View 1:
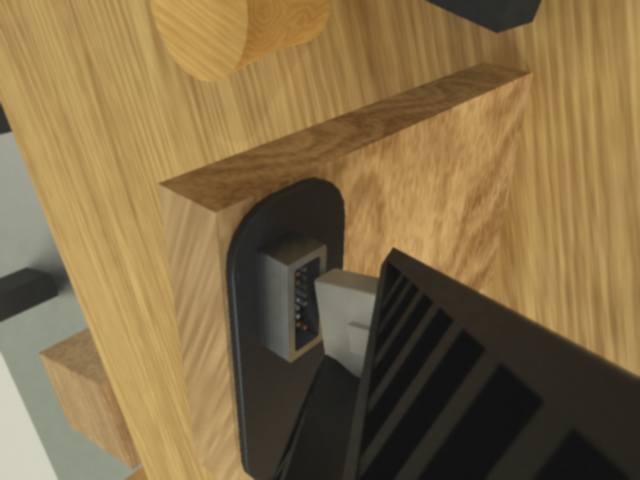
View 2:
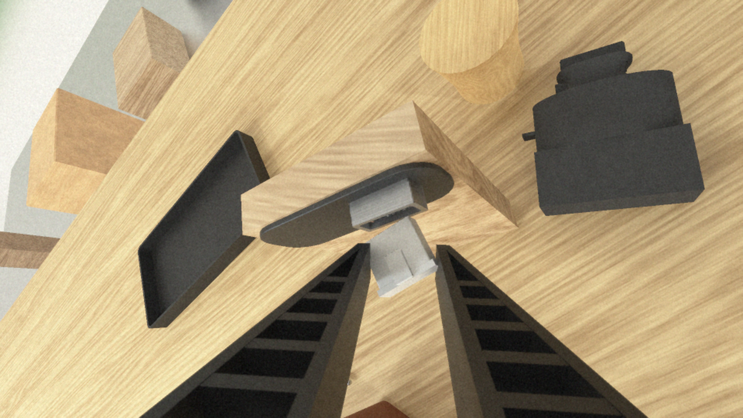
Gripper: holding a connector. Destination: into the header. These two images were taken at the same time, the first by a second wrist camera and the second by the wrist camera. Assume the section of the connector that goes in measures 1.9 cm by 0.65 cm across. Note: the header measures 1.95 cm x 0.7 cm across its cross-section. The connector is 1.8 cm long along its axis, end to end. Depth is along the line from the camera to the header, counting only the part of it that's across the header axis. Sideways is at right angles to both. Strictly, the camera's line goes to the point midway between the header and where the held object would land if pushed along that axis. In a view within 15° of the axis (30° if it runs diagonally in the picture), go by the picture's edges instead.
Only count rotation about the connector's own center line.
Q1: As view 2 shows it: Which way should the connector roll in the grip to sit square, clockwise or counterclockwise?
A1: clockwise
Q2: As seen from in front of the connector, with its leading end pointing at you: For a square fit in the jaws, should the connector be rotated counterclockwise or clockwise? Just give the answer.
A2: counterclockwise
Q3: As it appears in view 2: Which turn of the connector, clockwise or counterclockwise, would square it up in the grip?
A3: clockwise
